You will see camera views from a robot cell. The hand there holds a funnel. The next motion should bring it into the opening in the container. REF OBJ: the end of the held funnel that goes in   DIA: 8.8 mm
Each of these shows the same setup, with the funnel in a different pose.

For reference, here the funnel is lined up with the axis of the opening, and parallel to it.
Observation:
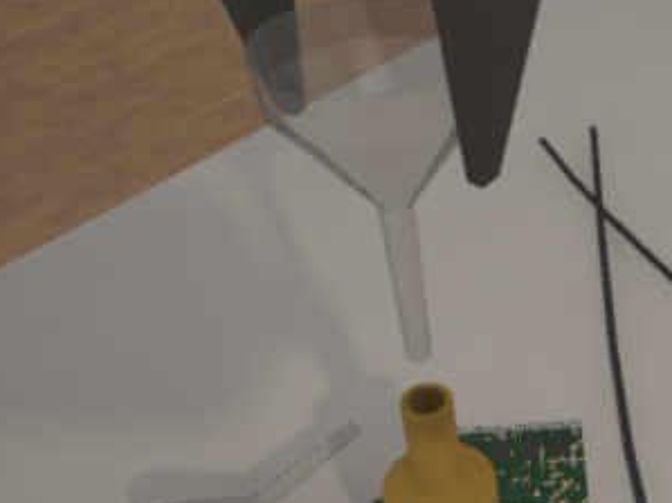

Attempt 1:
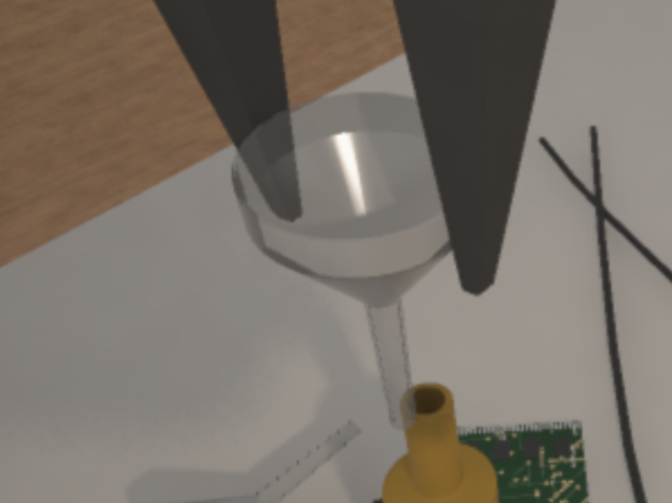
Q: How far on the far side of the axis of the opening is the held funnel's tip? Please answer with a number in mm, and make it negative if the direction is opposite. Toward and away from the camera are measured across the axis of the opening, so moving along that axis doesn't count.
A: -6.6
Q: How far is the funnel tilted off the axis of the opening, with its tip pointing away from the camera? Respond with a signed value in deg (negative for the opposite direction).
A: 5
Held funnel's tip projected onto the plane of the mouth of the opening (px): (403, 422)
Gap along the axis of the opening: 1.2 mm

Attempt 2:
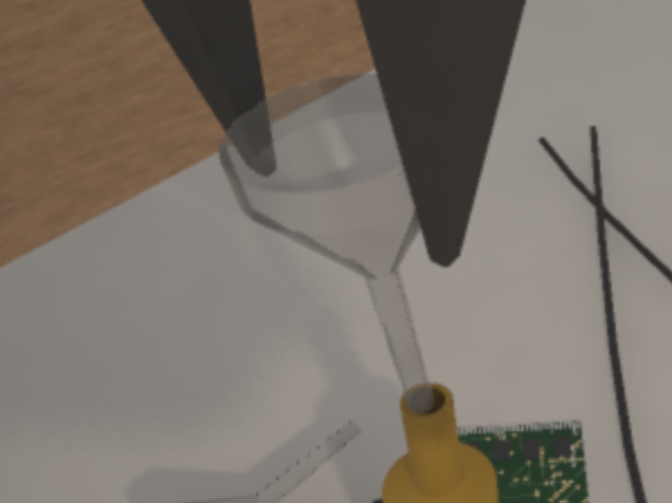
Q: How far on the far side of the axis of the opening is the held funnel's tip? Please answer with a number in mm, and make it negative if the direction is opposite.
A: -1.3
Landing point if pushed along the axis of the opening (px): (421, 405)
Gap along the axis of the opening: 0.5 mm
